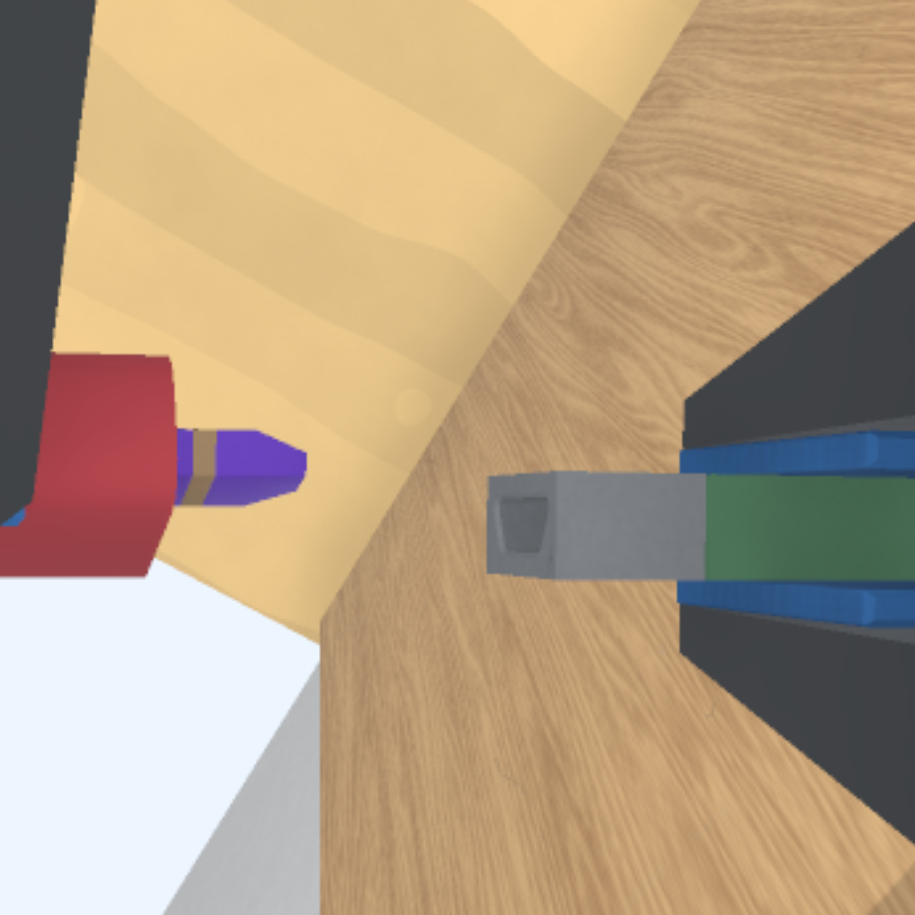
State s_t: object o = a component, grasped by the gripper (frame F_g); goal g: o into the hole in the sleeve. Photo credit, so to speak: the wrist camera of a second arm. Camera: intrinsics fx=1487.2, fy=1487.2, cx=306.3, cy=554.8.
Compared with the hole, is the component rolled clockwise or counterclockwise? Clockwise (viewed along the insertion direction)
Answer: counterclockwise
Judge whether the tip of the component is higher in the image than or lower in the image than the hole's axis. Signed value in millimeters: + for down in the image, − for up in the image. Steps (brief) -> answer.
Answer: Tip at [300, 473], hole at [519, 525]
Gap along the axis ≈ 16.7 mm
Pushed straight in, it lands at [517, 478]
Its miss has a component of 47.0 px up in the image
Scale that way ≈ 13.41 px/mm
Offset = 47.0 / 13.41 = 3.5 mm
Answer: -3.5
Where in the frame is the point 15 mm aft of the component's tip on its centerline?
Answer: [90, 471]
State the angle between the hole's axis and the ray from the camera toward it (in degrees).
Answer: 68°
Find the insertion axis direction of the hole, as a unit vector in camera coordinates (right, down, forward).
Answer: [0.97, 0.01, 0.24]
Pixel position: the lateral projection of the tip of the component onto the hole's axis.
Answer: [300, 522]
